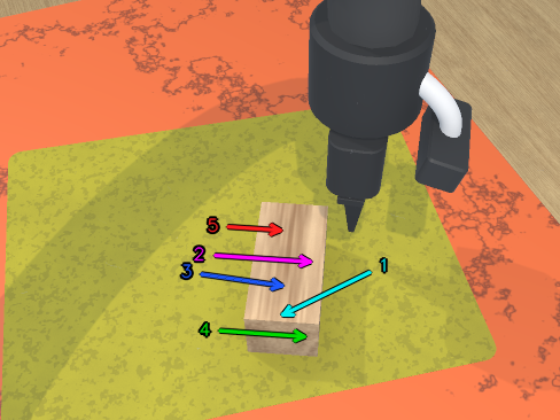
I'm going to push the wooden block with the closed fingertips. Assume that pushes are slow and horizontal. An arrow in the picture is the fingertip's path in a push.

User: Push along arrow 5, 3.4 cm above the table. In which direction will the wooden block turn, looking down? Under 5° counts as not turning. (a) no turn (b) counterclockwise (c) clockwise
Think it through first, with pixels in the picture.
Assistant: The push goes from (228, 226) to (280, 230).
In the picture, it goes mostly right.
The center of mass is at (288, 277). Projected to the push's height, it's at (288, 269).
The push's line passes above the center of mass.
Pushing right, above the center of mass, turns it clockwise.
Answer: c
